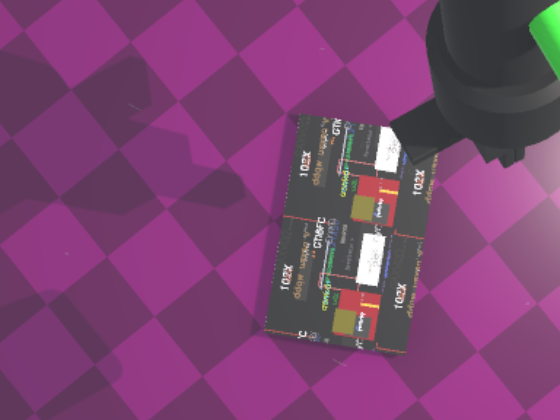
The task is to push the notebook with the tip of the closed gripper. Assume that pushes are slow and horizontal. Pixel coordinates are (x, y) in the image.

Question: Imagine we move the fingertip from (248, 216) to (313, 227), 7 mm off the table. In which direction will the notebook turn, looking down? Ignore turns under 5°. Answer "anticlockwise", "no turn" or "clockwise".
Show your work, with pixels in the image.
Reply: In the image, it goes mostly right.
The center of mass is at (352, 234).
The push's line passes through the center of mass.
Pushing right, through the center of mass, slides it with almost no turn.
Answer: no turn
